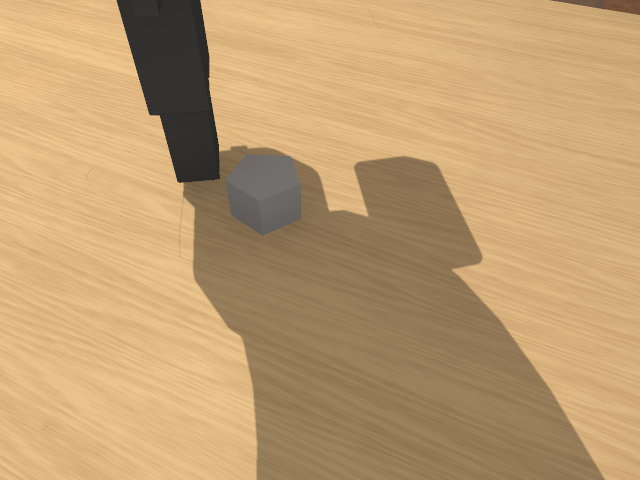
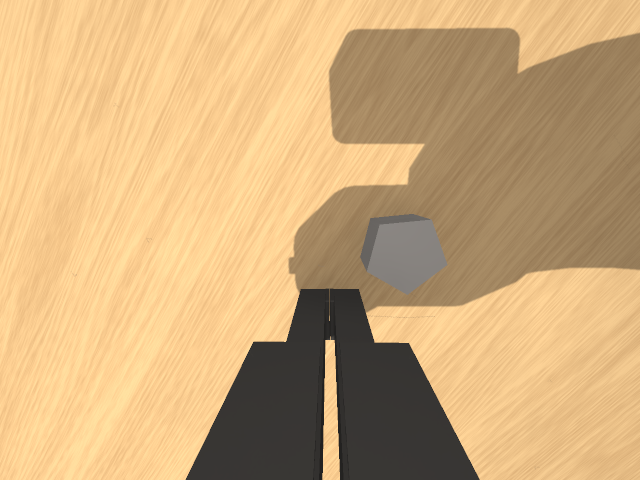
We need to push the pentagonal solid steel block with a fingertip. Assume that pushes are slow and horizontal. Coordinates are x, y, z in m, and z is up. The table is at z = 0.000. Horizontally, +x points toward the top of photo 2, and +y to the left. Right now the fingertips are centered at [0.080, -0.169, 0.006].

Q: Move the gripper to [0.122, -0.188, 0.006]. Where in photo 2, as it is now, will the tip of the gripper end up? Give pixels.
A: [365, 235]

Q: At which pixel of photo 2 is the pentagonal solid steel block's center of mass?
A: [398, 249]

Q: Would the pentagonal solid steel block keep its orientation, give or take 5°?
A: No

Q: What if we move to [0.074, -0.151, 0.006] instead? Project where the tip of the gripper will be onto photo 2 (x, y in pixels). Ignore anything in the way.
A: [298, 315]

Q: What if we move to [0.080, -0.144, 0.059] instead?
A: [257, 378]

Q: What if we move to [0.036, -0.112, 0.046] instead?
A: [202, 437]

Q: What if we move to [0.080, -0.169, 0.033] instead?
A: [330, 335]

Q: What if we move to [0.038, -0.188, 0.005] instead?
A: [359, 369]
